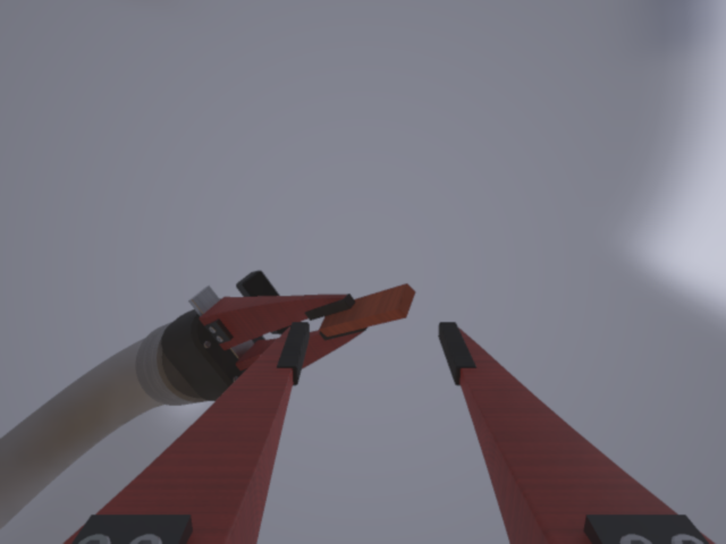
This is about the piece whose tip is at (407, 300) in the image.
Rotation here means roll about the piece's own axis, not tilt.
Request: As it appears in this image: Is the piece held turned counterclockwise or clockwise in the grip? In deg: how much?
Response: 15.1 deg counterclockwise
